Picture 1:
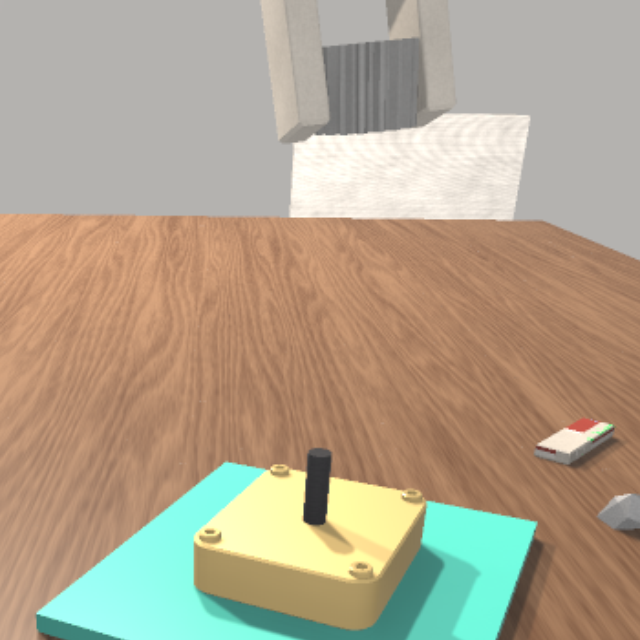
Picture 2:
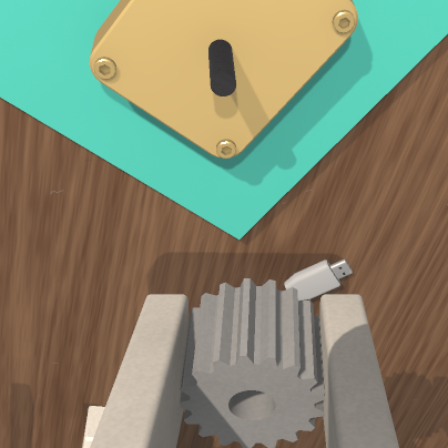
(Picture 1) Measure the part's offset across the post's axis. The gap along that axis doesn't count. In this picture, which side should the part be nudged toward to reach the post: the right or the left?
It should be nudged toward the left.
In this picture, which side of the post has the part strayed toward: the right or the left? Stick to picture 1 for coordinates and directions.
It has strayed toward the right.
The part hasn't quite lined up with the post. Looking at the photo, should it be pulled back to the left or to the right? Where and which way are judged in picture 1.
It should be pulled back to the left.
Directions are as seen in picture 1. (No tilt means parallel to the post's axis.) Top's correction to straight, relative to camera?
2° away from the camera.
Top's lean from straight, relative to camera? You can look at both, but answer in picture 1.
2° toward the camera.
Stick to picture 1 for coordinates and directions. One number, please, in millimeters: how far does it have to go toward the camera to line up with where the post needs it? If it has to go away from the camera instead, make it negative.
-5.2 mm
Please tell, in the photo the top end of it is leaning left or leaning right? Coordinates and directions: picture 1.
left
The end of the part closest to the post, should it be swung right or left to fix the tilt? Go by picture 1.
It should be swung left.
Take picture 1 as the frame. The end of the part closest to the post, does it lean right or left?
It leans right.
